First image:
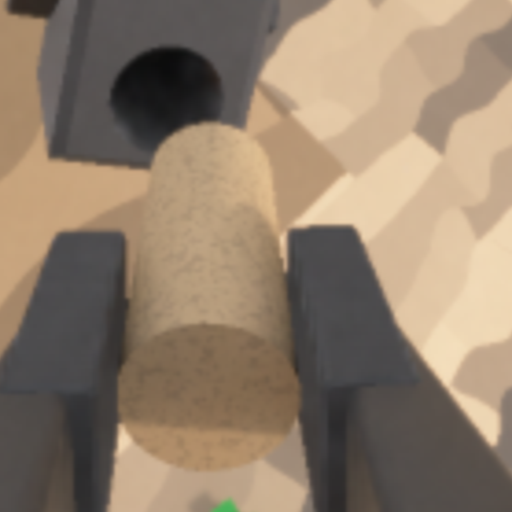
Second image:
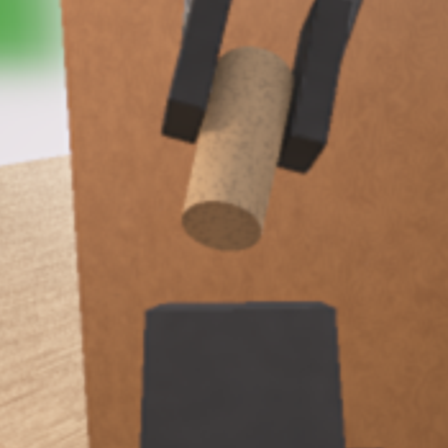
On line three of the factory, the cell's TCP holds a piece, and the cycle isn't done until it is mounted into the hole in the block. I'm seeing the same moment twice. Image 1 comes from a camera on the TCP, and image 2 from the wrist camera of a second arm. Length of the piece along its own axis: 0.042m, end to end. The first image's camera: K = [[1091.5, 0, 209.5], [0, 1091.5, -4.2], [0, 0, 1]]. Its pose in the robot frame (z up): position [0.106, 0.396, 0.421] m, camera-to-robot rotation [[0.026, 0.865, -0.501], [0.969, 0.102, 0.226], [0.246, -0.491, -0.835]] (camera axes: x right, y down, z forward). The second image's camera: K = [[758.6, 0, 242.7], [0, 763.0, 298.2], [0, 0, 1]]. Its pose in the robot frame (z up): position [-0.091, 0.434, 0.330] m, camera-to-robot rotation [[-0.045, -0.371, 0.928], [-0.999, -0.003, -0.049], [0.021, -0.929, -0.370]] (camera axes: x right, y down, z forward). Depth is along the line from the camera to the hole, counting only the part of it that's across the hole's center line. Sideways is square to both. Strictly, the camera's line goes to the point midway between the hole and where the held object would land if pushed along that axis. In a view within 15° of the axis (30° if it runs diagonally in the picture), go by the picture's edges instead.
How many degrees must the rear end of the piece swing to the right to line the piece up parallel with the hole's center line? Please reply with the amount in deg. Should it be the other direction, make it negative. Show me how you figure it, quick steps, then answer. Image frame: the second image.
Tip at (221, 227)
30 mm back along its center line: (245, 117)
If it were straight, that would be at (220, 102)
The difference has a component of 24.4 px to the right
At about 4.62 px/mm, that's 24.4 / 4.62 = 5.3 mm
Its rear end leans asin(5.3 / 30) = 10° that way, so its tip points to the left
Answer: -10
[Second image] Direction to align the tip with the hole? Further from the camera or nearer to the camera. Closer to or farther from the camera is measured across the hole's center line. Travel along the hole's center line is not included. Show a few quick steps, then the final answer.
The second image: tip at (221, 227), hole at (235, 340)
The first image: tip at (210, 176), hole at (167, 100)
Let g be the gap along the axis, d the offset away from the second image's camera, and s the offset to the right in the second image
s ≈ -2.4 mm
In the second image it looks 22.4 mm out along the axis: 0.94 g - 0.35 d = 22.4
In the first image it looks 11.6 mm out along the axis: 0.39 g + 0.78 d - 0.49 s = 11.6
Solving: g = 24.3 mm, d = 1.2 mm
Answer: nearer
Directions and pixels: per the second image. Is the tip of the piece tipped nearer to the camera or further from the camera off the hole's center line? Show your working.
Tip at (221, 227)
30 mm back along its center line: (245, 117)
If it were straight, that would be at (220, 102)
The difference has a component of 11.9 px further from the camera
At about 2.9 px/mm, that's 11.9 / 2.9 = 4.1 mm
Its rear end leans asin(4.1 / 30) = 8° that way, so its tip points nearer to the camera
Answer: nearer
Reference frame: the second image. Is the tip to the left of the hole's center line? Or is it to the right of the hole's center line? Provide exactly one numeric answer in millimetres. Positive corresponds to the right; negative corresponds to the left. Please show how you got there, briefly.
Tip at (221, 227), hole at (235, 340)
Gap along the axis ≈ 24.4 mm
Pushed straight in, it lands at (222, 343)
Its miss has a component of 12.8 px to the left
Scale that way ≈ 5.41 px/mm
Offset = 12.8 / 5.41 = 2.4 mm
Answer: -2.4
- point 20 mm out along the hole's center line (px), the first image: (189, 153)
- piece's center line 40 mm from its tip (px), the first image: (207, 385)
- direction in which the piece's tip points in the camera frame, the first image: [0.01, -0.37, 0.93]
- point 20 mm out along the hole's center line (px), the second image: (233, 243)
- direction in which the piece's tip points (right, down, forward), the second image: [-0.16, 0.84, -0.52]
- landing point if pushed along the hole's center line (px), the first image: (180, 110)
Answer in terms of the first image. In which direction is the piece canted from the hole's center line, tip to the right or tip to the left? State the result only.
right
